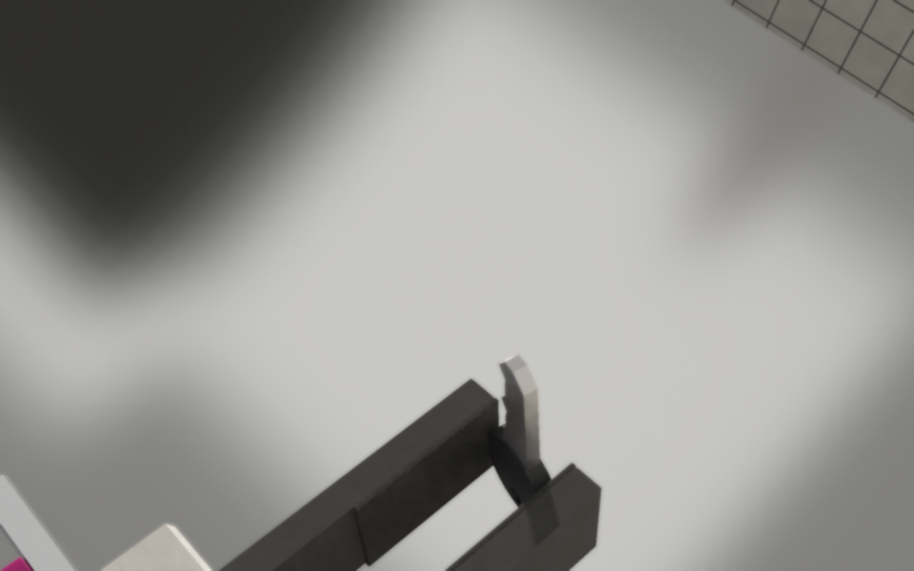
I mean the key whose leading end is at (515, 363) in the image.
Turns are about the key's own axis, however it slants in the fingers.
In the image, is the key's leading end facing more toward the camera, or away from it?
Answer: toward
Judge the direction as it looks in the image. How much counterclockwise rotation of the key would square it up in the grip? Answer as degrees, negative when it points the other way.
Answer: 11.6
